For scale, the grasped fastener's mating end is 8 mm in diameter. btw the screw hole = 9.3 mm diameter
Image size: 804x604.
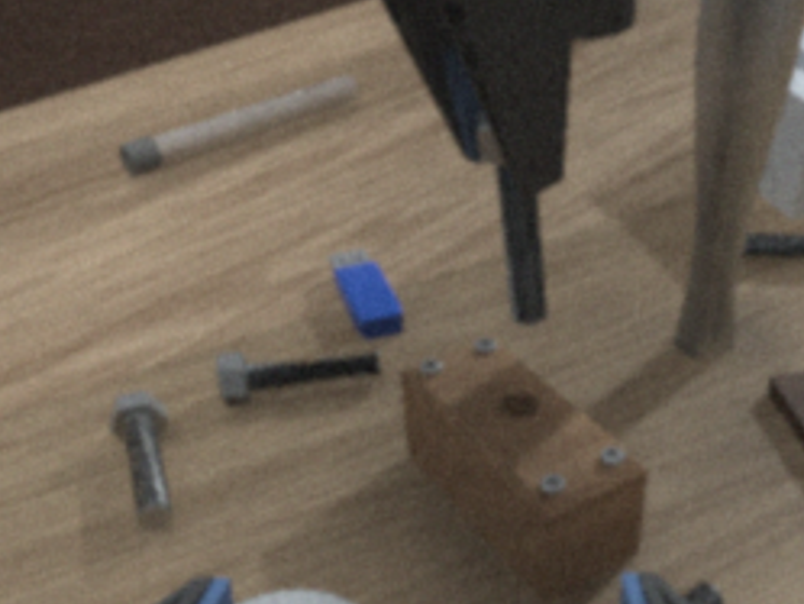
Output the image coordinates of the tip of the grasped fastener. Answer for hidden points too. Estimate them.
(529, 316)
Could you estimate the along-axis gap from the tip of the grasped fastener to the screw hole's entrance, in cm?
2.27 cm
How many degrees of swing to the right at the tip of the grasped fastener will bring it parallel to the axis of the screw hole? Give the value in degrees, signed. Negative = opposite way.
-5
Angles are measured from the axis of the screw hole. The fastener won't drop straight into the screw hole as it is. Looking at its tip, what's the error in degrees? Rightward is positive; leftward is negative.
+5°
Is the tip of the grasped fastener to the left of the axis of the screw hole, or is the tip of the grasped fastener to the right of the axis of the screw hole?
right
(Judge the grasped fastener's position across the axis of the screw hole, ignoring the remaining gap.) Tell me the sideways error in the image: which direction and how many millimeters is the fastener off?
Right, 2.3 mm
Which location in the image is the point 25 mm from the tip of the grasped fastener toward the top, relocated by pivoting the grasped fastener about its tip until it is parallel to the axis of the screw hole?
(530, 206)
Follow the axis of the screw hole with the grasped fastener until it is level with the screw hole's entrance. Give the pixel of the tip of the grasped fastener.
(529, 402)
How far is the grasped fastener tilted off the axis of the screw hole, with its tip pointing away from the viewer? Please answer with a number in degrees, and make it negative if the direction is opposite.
-1
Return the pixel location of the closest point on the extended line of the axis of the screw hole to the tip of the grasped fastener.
(518, 320)
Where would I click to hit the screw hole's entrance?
(519, 405)
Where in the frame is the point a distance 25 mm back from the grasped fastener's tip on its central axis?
(519, 206)
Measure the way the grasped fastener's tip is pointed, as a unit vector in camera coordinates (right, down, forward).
[0.09, 0.74, 0.67]
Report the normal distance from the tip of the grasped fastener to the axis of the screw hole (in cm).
0.26 cm
